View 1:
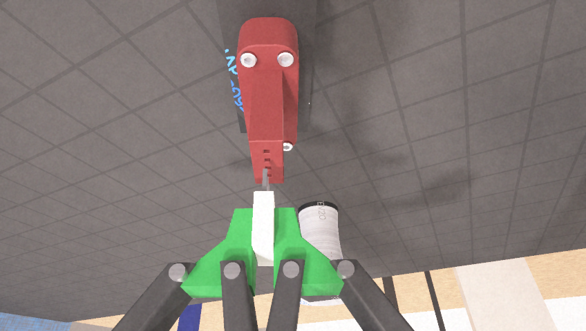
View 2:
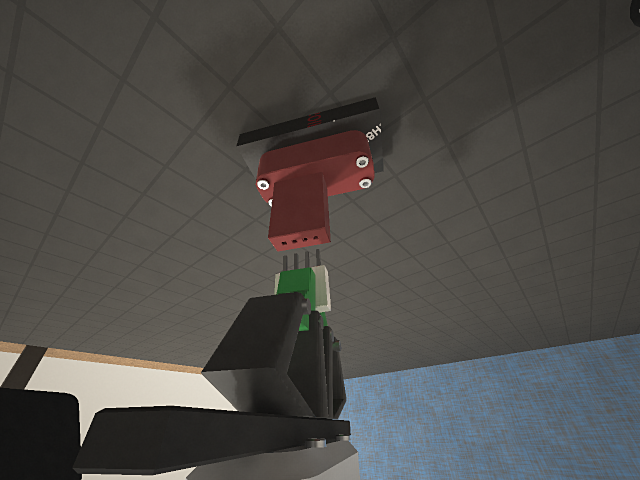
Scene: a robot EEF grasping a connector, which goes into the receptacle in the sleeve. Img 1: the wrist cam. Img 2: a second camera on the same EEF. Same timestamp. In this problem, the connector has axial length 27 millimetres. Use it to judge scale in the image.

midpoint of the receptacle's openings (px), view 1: [267, 164]
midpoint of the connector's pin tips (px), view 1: [266, 181]
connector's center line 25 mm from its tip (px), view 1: [264, 249]
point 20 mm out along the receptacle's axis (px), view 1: [266, 213]
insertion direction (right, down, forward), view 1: [-0.01, -0.81, 0.58]
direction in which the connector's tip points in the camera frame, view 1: [-0.01, -0.83, 0.56]
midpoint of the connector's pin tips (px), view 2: [301, 253]
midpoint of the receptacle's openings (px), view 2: [299, 240]
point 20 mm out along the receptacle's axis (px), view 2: [299, 279]
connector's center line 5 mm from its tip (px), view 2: [301, 262]
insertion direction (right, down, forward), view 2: [-0.03, -0.80, 0.59]
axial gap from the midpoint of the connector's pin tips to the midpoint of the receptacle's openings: 6.9 mm
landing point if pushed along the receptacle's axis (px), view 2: [301, 240]
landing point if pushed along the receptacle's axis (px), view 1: [267, 165]

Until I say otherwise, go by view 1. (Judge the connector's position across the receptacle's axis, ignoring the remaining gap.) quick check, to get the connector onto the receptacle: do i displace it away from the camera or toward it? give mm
toward the camera, 0.8 mm

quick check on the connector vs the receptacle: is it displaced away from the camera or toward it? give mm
away from the camera, 0.8 mm

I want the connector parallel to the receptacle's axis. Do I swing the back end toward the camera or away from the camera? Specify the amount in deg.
toward, 2°

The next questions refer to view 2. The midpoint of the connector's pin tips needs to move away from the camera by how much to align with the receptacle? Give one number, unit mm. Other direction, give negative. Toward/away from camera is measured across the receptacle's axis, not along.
0.0
